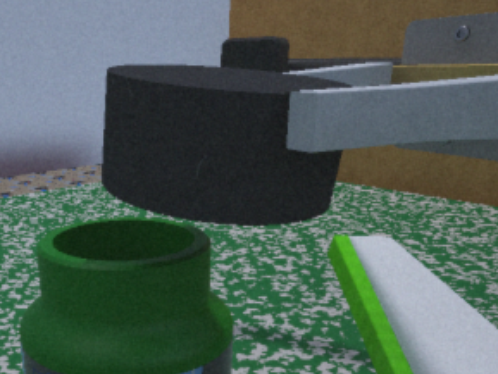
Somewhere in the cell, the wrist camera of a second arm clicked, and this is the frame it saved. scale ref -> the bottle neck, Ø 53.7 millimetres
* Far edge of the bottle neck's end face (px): x=128, y=217
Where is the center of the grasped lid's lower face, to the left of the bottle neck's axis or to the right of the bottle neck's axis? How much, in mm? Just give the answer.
25.5 mm right
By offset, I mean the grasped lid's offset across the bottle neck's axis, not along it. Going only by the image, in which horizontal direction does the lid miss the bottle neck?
Rightward
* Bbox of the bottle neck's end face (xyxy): [39, 217, 207, 265]
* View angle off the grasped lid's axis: 74.9°
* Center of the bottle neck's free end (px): x=123, y=238
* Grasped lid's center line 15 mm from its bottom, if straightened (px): x=214, y=128
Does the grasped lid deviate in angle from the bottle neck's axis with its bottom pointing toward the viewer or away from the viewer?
Away
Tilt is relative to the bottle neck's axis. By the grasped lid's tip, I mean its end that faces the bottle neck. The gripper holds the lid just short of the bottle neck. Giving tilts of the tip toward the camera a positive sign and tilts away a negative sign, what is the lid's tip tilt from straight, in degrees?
-4.1°
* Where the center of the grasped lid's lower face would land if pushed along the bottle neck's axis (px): x=211, y=257
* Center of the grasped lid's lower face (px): x=213, y=187
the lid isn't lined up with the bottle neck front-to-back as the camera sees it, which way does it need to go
back, away from the camera
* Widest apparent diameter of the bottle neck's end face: 167 px
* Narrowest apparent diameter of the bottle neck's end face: 48 px
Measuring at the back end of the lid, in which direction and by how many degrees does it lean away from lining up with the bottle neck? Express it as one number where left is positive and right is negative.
-5.7°
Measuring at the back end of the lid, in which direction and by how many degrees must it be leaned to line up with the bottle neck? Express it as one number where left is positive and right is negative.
+5.7°
